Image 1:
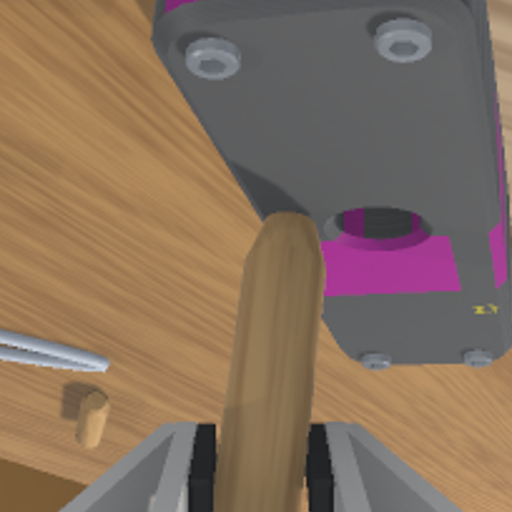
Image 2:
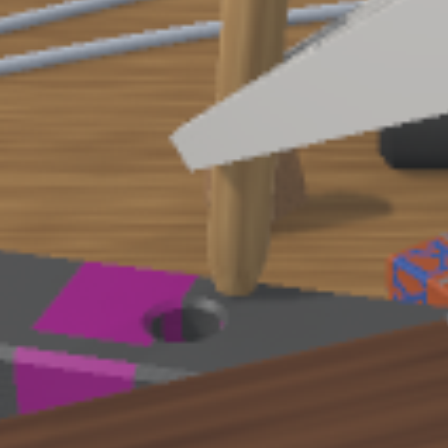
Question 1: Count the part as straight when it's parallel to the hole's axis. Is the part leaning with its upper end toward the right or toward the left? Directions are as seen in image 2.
Its upper end is leaning toward the right.
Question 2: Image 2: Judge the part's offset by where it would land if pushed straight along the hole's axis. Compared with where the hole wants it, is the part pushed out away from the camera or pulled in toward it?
Pushed out
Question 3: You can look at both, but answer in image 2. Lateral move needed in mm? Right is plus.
-7 mm
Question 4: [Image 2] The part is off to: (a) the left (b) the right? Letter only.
b
